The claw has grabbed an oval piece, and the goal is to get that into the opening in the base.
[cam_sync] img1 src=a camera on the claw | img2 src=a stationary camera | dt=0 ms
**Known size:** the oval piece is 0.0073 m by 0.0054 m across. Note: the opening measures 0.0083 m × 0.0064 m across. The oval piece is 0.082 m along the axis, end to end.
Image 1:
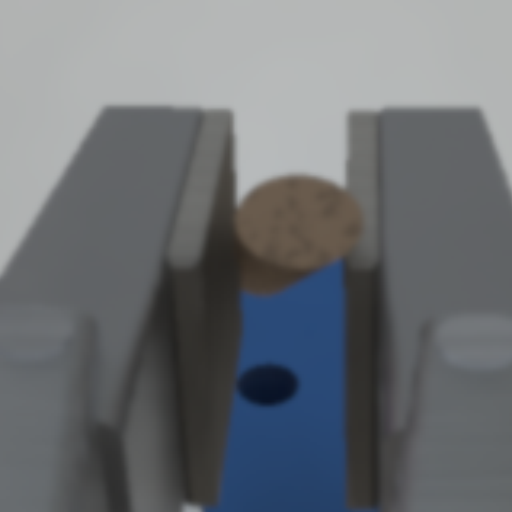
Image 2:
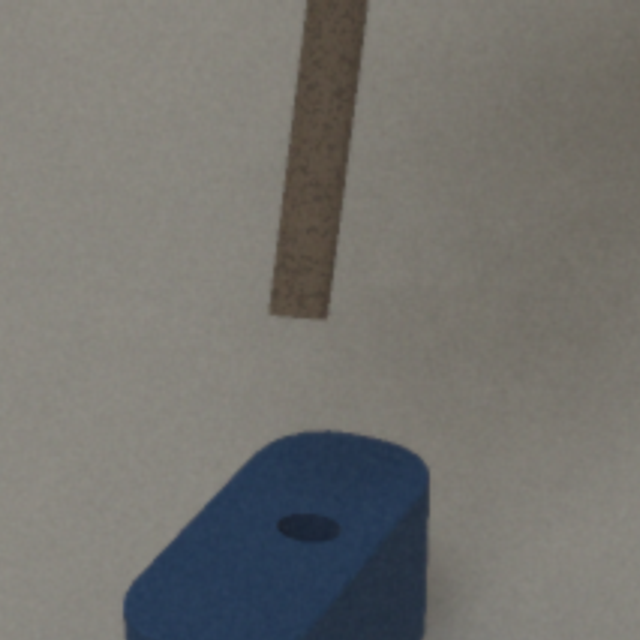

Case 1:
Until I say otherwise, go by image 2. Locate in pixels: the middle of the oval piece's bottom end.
(297, 317)

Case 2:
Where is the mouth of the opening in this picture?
(309, 527)

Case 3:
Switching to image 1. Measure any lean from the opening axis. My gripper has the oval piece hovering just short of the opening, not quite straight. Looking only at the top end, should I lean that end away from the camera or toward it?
Away from the camera.

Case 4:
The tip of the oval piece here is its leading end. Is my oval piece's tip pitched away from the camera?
Yes.

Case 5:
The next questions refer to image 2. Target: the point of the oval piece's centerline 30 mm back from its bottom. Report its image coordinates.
(331, 53)

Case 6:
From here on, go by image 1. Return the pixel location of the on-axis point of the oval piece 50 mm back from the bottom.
(278, 250)

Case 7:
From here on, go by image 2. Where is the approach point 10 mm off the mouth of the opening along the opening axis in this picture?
(308, 459)

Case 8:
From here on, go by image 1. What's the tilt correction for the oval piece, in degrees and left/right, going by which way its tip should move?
2° right

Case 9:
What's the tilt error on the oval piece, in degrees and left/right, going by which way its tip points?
2° left

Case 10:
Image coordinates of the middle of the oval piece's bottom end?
(262, 273)

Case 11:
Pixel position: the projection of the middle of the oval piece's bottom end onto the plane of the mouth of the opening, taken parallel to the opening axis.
(276, 383)

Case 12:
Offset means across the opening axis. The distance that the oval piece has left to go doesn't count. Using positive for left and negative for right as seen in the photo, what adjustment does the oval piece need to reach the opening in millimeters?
+1.1 mm

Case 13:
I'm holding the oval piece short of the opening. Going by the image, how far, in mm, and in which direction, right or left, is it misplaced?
1.1 mm, right

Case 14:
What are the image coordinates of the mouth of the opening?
(267, 384)

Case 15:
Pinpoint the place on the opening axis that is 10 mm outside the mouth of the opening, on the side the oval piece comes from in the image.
(263, 350)

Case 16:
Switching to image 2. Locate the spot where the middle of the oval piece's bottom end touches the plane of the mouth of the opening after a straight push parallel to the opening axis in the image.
(300, 526)

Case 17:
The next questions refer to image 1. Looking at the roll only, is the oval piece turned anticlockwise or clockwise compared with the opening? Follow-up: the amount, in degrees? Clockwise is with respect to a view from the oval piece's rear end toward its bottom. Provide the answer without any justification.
clockwise, 3 deg

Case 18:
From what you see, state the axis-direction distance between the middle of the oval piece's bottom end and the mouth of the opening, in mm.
29.3 mm
